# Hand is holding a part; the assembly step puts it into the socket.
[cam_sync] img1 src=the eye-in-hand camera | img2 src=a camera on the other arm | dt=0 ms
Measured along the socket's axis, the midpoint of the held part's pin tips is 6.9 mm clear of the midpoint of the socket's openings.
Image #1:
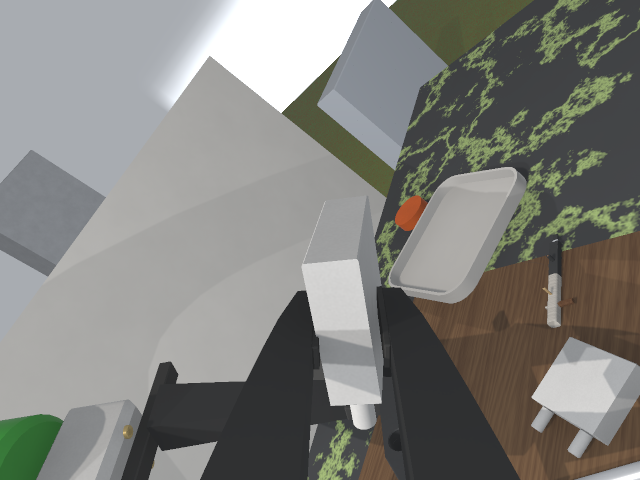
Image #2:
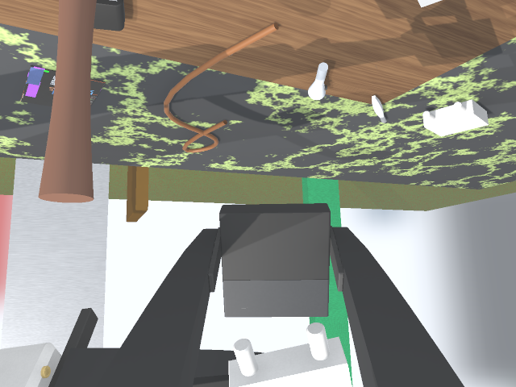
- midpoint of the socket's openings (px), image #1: (394,401)
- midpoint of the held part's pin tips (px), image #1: (367,390)
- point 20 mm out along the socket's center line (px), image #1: (372,358)
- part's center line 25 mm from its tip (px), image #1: (355,319)
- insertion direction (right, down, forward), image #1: [0.38, 0.76, 0.52]
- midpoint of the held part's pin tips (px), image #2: (278,336)
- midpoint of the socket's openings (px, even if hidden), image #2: (276,309)
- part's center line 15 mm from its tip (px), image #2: (286,365)
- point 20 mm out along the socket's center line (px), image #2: (276,357)
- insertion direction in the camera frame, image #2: [-0.03, -0.96, -0.27]
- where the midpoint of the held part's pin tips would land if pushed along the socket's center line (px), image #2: (278,318)
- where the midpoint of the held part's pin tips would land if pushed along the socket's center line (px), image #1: (375,404)
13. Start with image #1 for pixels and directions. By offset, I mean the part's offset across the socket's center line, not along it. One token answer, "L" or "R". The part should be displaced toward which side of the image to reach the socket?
R
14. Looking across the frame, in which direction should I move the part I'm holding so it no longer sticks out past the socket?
To the right.
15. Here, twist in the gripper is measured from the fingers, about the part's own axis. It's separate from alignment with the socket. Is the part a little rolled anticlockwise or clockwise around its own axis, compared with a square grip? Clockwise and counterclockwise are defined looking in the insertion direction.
clockwise
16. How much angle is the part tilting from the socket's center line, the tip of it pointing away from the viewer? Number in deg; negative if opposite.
-7
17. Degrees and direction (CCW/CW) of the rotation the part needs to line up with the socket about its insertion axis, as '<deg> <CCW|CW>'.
5 CCW
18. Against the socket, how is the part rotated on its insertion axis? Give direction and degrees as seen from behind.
Clockwise 5°
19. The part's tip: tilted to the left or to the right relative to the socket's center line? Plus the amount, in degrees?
15° left
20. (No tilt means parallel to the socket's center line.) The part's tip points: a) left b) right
a
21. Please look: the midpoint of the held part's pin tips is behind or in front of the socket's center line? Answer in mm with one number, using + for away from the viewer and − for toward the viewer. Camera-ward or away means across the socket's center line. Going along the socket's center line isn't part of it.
2.4
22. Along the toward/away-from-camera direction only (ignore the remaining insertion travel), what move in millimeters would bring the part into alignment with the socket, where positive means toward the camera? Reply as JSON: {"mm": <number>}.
{"mm": 2.4}
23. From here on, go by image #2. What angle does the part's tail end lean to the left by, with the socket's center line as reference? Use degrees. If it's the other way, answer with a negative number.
-11
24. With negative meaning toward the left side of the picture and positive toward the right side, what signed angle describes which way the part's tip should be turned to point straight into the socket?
+11°
